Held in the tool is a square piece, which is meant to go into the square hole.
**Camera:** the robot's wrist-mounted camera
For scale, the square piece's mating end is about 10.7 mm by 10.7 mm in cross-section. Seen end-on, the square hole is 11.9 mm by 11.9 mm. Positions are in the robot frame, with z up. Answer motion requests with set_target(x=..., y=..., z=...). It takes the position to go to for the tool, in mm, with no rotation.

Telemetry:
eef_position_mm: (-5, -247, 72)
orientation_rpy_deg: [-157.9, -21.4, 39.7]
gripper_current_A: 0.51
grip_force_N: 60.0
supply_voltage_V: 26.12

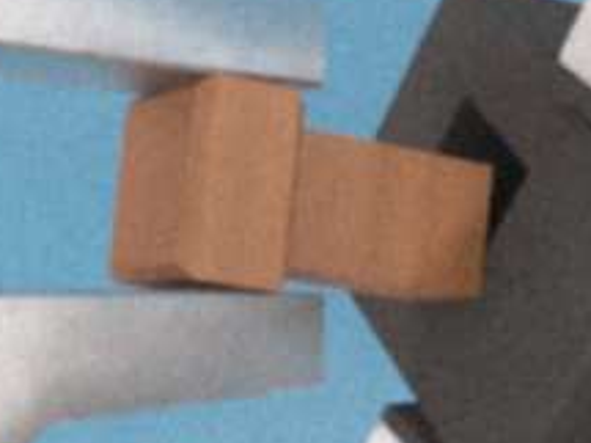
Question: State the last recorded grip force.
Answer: 60.0 N
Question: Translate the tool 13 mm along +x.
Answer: set_target(x=8, y=-247, z=72)
